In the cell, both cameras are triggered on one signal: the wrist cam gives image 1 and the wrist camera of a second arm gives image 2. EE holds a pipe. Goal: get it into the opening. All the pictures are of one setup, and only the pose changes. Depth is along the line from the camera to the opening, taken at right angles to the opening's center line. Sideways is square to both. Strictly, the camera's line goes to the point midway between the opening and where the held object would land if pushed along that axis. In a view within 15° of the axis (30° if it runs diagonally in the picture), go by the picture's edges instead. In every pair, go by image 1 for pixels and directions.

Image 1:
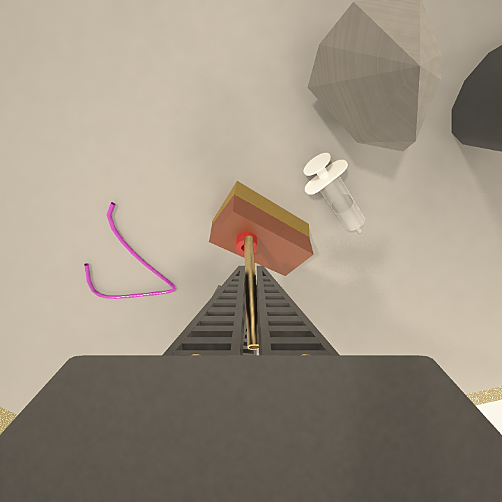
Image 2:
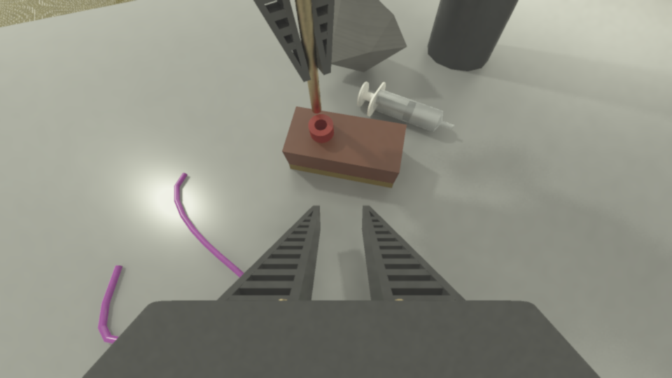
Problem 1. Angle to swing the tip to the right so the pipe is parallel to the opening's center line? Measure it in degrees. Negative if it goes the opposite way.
2.4

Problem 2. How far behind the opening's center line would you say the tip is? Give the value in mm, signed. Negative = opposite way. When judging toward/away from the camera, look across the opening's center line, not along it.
-12

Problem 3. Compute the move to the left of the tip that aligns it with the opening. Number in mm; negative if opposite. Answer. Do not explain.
1

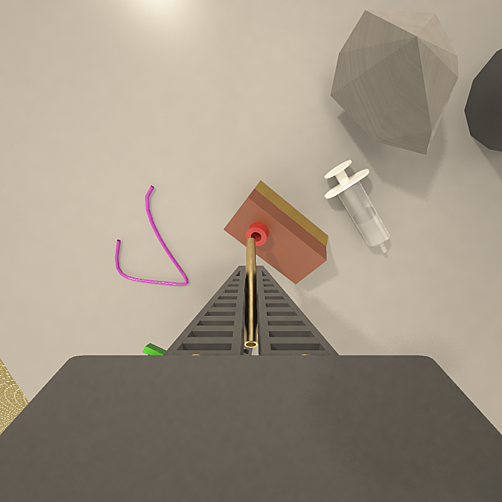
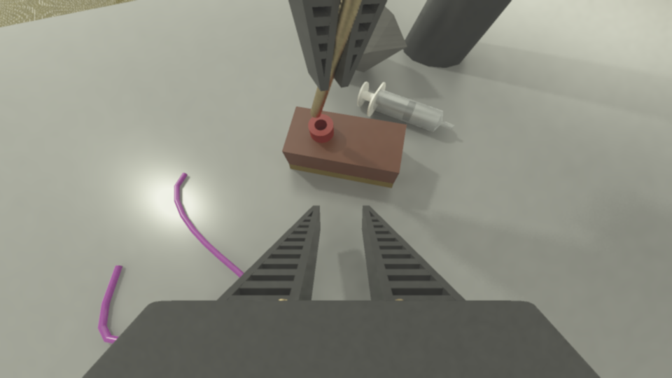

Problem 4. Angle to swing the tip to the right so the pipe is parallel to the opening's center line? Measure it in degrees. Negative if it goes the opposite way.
16.7

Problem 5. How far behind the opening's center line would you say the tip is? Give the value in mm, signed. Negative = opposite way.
-2

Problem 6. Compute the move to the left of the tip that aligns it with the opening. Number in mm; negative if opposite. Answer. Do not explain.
-2

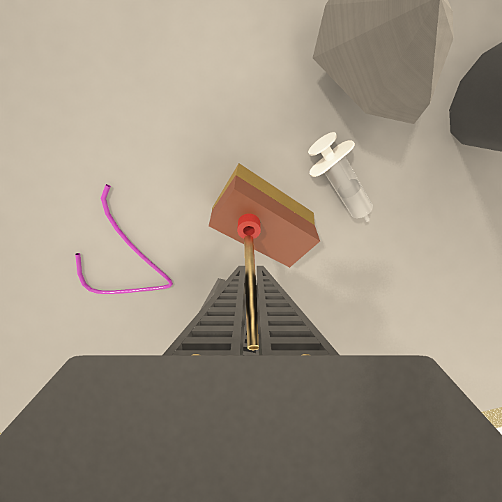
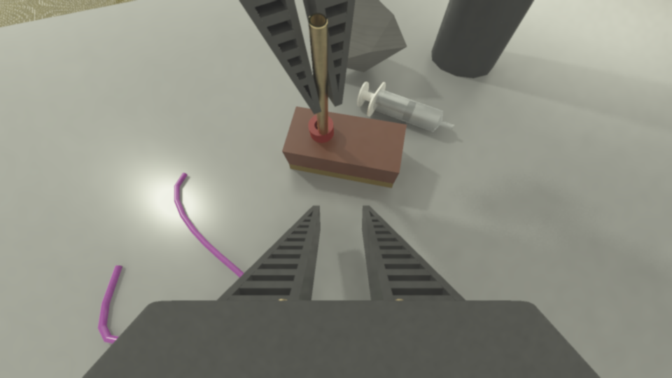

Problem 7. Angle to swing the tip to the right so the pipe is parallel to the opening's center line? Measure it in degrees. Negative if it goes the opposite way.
2.4

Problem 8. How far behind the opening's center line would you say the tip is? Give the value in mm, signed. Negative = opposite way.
6

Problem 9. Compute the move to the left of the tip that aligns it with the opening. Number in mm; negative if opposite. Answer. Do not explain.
0

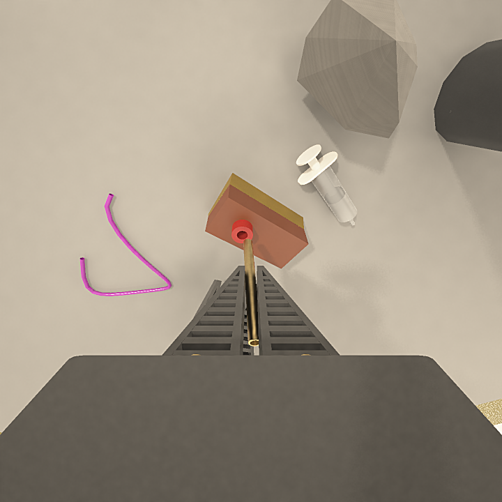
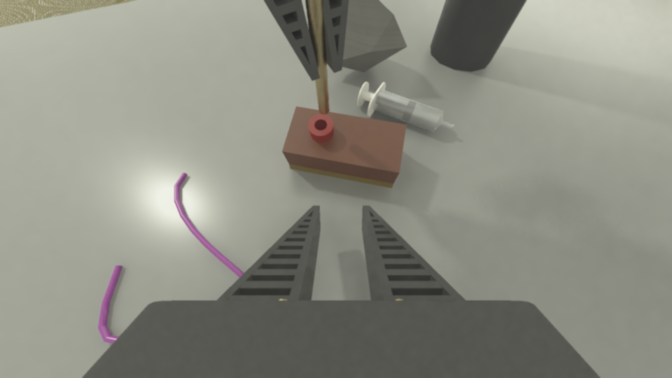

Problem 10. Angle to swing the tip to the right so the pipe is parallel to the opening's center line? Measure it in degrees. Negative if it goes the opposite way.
2.2

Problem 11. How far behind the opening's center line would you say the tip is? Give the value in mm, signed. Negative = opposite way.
-2

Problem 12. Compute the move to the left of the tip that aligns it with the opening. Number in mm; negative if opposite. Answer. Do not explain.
5
